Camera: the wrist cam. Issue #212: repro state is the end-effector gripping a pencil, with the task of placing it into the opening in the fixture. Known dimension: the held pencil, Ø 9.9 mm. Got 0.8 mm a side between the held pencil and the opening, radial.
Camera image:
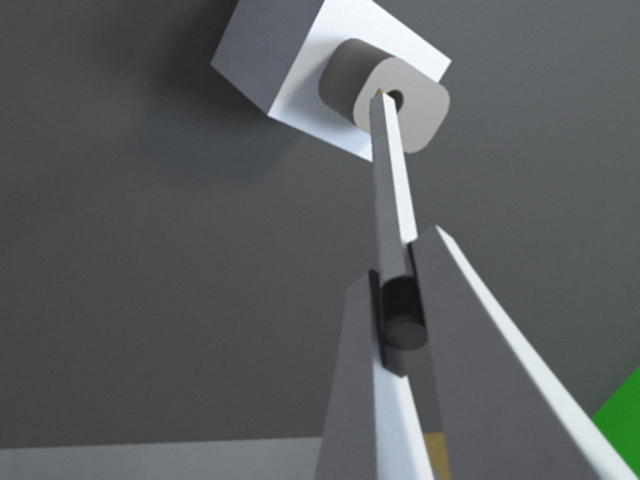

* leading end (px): (379, 89)
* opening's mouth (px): (392, 103)
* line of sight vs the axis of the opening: 42 degrees
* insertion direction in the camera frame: [-0.48, -0.53, 0.70]
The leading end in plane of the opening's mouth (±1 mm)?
no
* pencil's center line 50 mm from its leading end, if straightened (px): (465, 139)
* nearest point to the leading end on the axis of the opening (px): (402, 109)
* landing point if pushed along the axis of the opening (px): (369, 83)
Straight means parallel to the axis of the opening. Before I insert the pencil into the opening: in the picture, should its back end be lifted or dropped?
Lifted
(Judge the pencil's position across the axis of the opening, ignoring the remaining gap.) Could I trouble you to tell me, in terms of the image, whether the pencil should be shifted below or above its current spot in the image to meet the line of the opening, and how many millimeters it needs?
Below, 2 mm
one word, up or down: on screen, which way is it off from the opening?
up
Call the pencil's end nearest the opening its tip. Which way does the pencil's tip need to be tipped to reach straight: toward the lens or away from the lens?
Toward the lens, by 27°.
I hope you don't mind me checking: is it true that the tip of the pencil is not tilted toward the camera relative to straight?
Yes
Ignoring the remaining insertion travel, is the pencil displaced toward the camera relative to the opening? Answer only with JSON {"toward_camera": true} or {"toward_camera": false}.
{"toward_camera": true}
